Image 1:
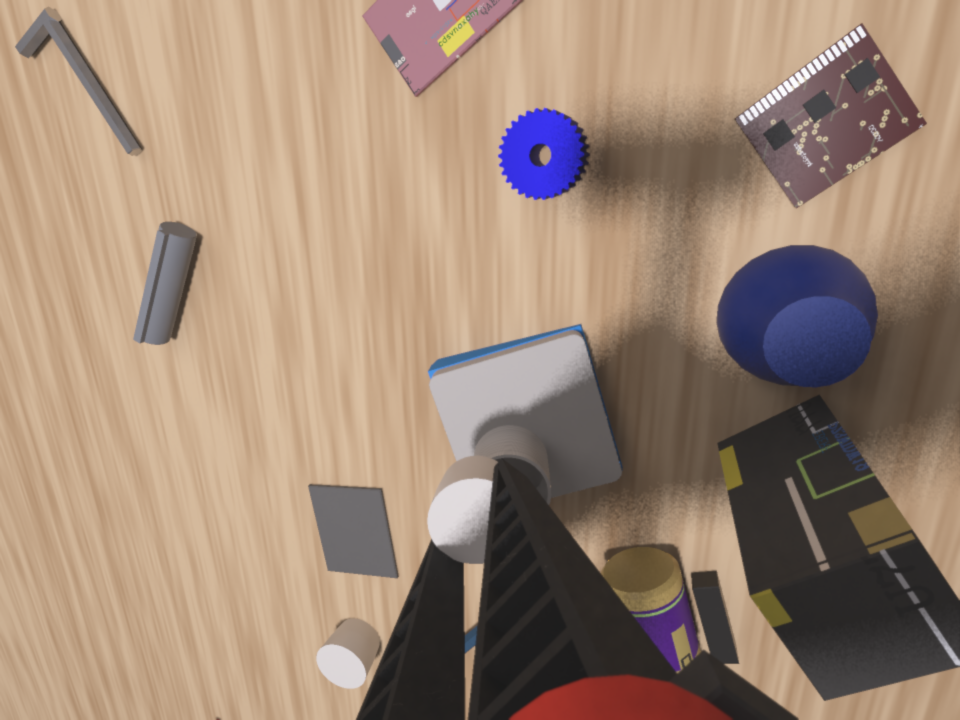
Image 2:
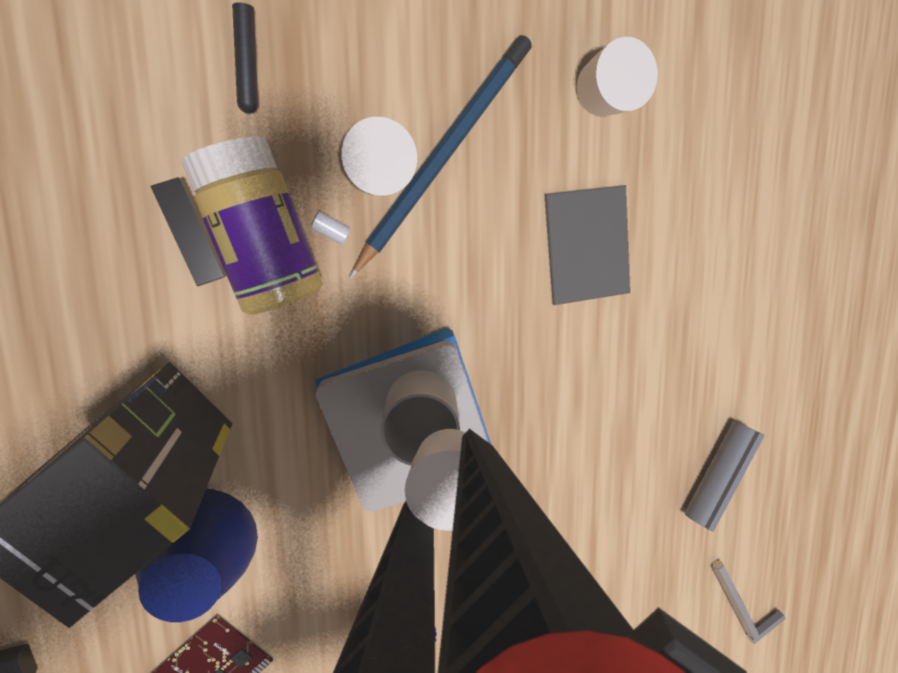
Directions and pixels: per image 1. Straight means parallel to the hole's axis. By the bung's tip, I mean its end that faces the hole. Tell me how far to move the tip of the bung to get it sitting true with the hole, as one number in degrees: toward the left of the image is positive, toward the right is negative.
-3°

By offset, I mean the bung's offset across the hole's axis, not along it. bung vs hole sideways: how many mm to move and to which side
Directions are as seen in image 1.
12.1 mm, right

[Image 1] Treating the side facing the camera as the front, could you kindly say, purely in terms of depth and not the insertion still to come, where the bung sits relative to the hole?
In front of it

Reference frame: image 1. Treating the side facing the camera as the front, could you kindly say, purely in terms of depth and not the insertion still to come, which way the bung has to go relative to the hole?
Toward the back
